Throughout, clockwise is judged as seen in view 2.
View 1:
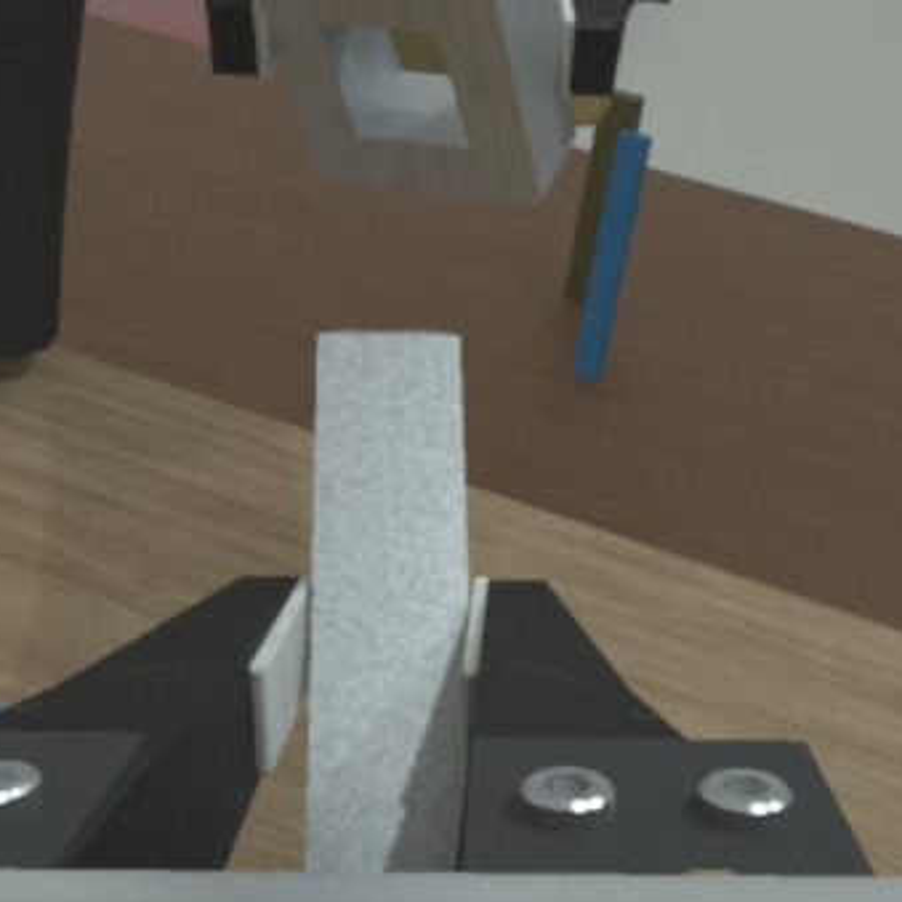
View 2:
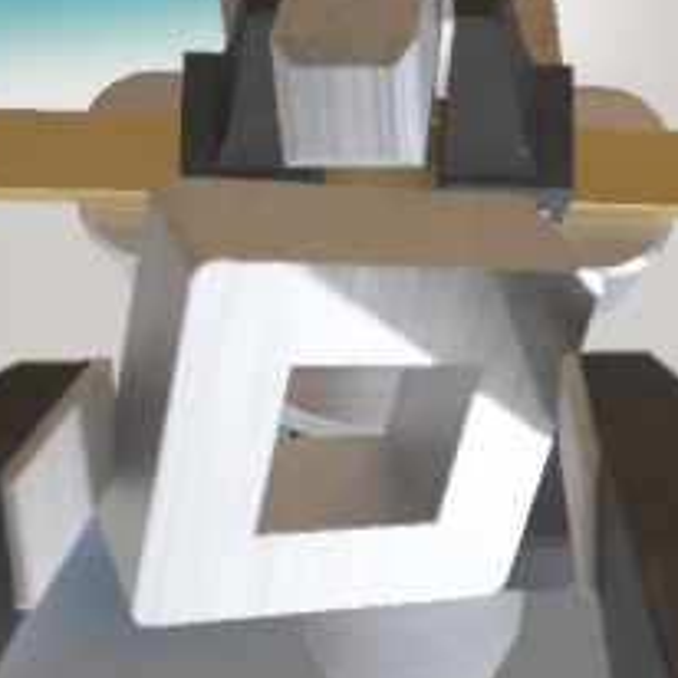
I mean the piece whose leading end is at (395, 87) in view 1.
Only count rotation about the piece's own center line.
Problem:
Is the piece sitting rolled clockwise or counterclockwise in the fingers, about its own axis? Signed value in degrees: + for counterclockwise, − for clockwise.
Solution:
-17
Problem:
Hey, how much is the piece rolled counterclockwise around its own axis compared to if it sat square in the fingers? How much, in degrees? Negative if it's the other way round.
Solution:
-17
